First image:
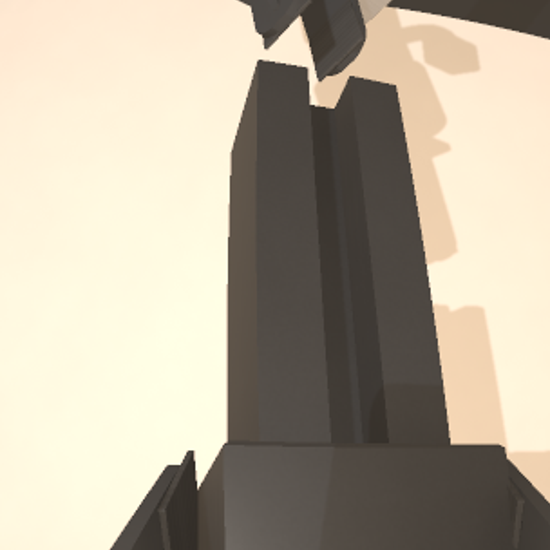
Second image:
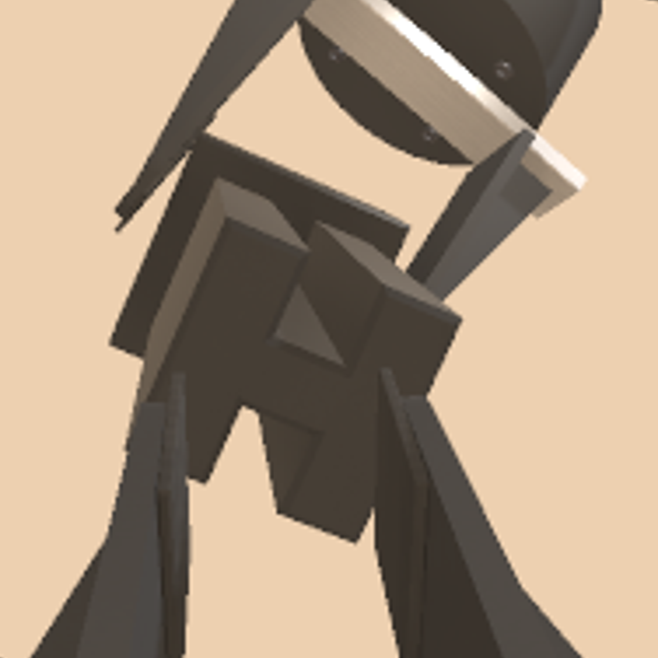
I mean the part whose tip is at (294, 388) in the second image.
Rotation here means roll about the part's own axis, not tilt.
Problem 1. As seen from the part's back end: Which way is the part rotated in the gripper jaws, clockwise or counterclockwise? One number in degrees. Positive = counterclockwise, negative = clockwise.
-17

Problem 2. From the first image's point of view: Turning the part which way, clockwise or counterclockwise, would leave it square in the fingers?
counterclockwise

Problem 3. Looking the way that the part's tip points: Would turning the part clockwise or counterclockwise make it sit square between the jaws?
counterclockwise

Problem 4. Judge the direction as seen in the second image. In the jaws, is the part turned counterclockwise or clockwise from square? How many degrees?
counterclockwise, 17°
